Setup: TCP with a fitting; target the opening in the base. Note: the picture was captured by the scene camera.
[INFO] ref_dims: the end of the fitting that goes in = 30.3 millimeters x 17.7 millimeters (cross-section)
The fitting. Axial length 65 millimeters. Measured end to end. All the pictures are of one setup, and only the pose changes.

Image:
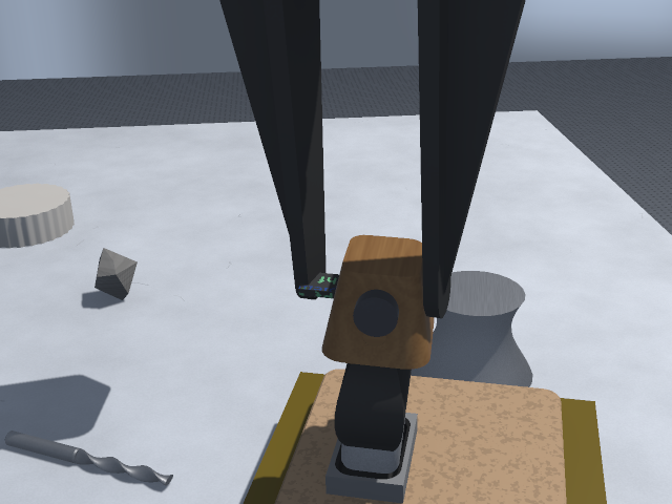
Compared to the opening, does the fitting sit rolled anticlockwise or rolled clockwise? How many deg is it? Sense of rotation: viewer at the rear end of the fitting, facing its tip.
3° anticlockwise

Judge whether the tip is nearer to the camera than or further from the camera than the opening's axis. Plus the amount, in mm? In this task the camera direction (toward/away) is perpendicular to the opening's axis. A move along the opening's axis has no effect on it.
0 mm

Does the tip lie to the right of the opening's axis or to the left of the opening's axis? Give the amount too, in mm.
0 mm

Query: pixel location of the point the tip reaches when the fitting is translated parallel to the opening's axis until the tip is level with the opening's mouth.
(373, 443)

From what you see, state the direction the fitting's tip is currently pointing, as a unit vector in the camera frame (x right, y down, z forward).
[-0.02, 0.90, 0.43]

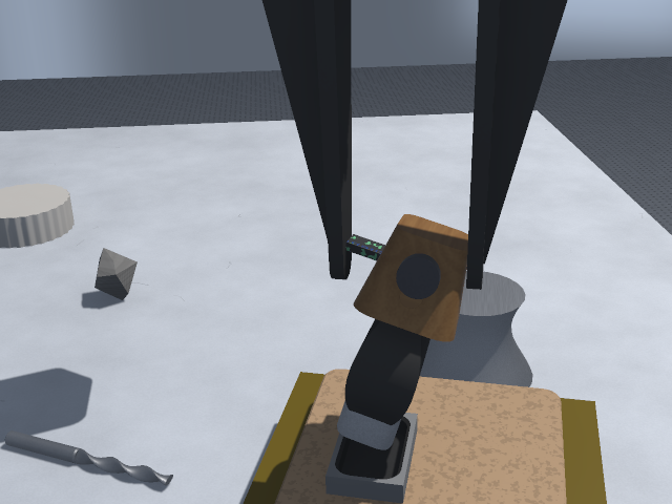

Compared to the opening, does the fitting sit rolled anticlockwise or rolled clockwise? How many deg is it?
2° clockwise

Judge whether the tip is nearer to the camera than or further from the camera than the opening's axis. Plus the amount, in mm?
3 mm further

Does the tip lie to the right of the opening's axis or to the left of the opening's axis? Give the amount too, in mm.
2 mm left

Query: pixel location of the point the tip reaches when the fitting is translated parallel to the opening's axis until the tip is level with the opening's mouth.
(369, 437)

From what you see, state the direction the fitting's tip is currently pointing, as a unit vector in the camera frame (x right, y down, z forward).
[-0.29, 0.92, 0.28]

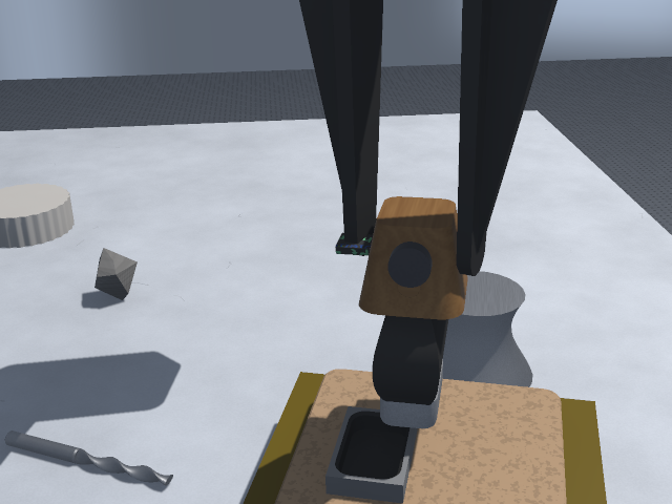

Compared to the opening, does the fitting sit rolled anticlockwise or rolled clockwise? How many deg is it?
1° anticlockwise

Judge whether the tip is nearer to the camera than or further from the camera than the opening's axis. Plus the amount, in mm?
12 mm further

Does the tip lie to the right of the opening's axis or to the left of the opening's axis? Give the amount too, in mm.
12 mm right

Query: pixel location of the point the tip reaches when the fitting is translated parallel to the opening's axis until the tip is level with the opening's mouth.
(411, 421)

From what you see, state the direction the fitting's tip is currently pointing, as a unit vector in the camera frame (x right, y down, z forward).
[0.01, 0.92, 0.39]

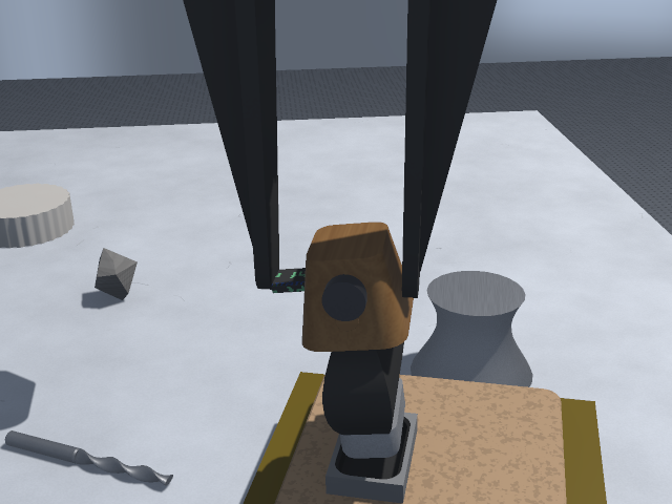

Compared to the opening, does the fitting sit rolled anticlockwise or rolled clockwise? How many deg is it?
3° anticlockwise

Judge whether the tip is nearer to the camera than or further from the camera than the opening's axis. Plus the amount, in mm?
2 mm further

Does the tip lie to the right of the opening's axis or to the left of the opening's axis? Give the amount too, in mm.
0 mm

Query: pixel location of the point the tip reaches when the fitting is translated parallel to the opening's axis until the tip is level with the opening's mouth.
(375, 438)

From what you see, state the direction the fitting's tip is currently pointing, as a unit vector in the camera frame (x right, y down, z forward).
[0.14, 0.90, 0.40]
